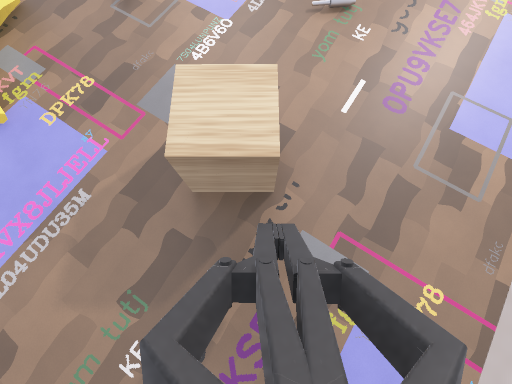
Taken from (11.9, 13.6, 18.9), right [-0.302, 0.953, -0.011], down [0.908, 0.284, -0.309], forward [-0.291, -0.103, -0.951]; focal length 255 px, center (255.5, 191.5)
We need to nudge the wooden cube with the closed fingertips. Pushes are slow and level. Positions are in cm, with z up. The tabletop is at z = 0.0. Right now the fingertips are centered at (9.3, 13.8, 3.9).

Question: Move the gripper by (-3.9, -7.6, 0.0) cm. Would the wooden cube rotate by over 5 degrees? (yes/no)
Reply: yes
